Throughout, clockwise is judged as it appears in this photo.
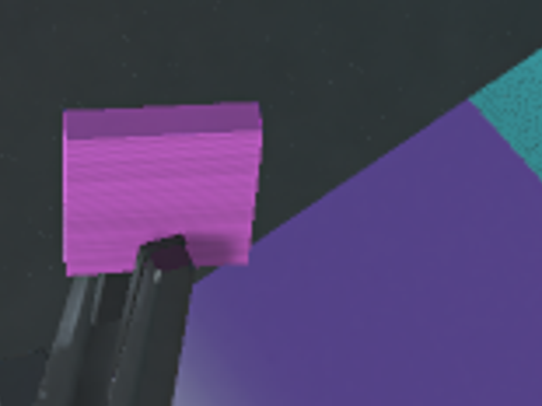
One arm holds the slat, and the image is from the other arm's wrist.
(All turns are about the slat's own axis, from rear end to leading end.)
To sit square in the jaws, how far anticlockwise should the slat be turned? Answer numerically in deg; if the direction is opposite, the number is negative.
17
